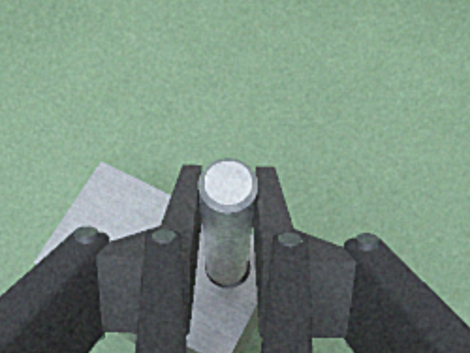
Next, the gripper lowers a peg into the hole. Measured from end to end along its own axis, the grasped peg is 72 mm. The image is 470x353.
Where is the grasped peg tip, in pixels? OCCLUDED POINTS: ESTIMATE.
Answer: (226, 265)

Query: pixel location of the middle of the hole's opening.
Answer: (227, 266)

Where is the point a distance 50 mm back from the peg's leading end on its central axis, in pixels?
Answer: (227, 215)

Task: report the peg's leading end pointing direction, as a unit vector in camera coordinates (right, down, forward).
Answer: [-0.01, 0.53, 0.85]

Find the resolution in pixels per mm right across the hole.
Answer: 3.0

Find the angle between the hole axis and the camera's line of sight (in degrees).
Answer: 18 degrees

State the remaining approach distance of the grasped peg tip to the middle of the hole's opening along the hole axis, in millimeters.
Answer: 4.2 mm

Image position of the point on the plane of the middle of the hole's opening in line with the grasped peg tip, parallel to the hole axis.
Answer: (226, 269)

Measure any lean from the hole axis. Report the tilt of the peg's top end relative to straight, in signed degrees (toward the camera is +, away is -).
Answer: +3°

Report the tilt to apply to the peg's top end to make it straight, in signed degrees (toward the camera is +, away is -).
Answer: -3°

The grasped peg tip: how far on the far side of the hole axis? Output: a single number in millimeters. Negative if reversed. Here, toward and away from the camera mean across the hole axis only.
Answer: -0.9
